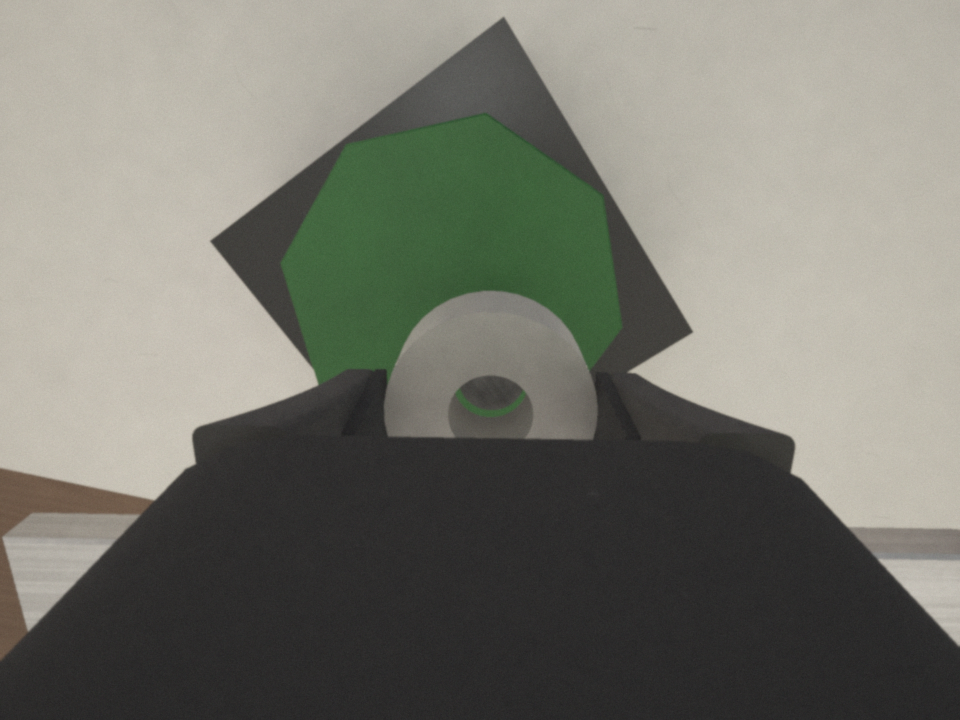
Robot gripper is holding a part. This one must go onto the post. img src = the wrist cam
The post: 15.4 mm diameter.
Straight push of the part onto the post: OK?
Yes. It's lined up and straight, so push it straight on.

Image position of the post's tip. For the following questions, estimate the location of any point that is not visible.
[491, 379]

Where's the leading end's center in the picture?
[490, 382]

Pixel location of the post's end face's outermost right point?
[525, 379]

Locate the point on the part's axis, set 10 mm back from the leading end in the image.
[490, 399]

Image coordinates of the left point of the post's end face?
[458, 379]

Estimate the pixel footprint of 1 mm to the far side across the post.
4.1

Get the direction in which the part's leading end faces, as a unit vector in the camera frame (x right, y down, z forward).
[0.02, -0.32, 0.95]

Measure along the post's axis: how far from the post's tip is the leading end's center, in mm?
3 mm

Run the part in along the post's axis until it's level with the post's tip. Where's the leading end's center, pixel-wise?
[490, 378]

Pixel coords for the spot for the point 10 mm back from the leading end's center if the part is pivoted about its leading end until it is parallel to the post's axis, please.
[490, 399]

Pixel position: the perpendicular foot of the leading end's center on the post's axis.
[491, 383]
